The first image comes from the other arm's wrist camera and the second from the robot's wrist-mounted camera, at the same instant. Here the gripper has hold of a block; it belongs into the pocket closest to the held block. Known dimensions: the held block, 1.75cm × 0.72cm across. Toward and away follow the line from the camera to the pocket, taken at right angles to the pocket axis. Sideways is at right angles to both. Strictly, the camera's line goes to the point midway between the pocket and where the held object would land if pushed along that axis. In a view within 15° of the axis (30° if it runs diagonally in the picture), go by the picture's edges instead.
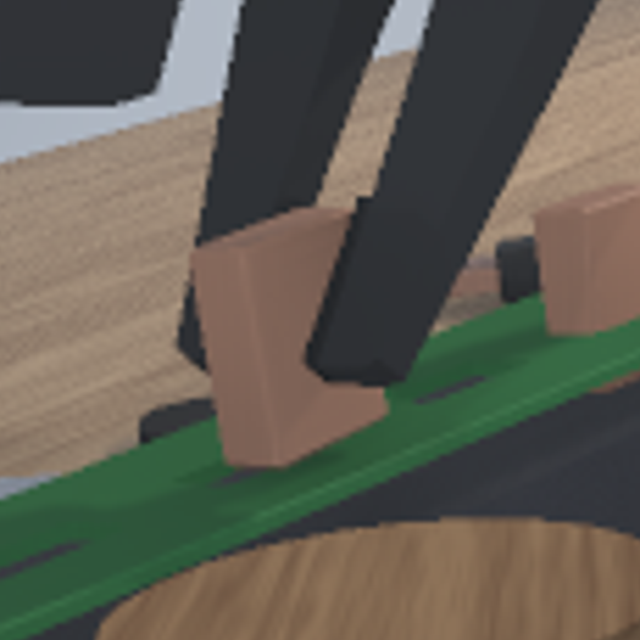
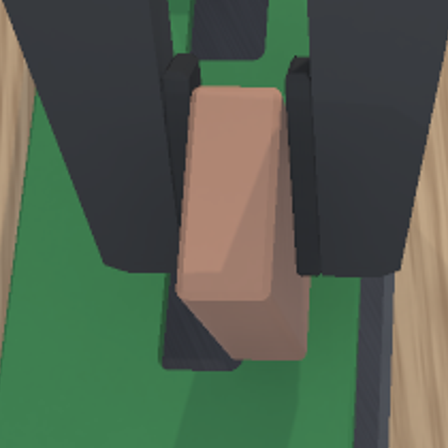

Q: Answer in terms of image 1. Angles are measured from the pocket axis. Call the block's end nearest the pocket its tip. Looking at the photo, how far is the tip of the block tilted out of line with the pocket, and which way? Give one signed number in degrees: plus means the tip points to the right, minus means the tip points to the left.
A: 1.5°
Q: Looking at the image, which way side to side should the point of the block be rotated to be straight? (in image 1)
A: Left
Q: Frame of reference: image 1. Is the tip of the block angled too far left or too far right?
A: Too far right
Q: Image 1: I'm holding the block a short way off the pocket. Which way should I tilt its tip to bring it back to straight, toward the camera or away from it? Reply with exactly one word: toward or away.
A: toward
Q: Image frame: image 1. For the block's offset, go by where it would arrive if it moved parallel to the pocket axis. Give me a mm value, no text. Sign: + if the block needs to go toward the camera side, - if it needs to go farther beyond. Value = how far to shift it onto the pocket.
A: -4.3
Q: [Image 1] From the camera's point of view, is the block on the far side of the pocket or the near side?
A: The near side
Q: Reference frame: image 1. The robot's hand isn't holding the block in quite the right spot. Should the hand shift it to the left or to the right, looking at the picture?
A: It should shift it to the left.
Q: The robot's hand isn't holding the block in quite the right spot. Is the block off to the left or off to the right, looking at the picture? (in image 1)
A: It's off to the right.
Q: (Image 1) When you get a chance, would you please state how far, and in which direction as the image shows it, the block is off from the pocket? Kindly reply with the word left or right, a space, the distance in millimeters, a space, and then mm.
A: right 5.1 mm
